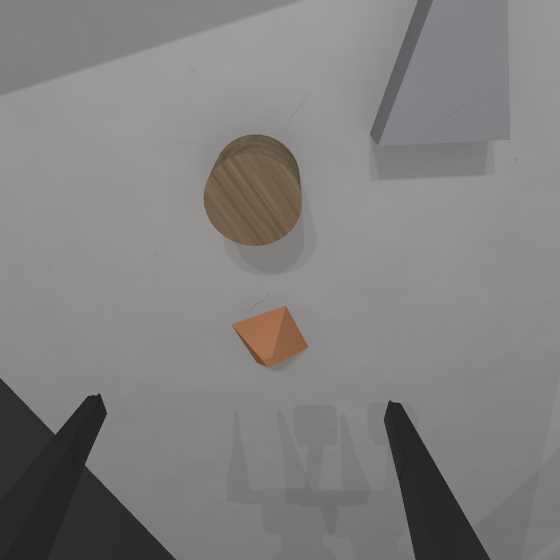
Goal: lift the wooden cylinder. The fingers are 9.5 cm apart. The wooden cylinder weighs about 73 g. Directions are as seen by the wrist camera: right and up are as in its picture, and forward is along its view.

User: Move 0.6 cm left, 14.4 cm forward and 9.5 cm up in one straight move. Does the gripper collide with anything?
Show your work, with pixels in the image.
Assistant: Path of the gripper's tip: (245, 406) to (255, 205)
Height above the table: 18.3 cm to 1.0 cm
Nothing is in the way.
Answer: No.
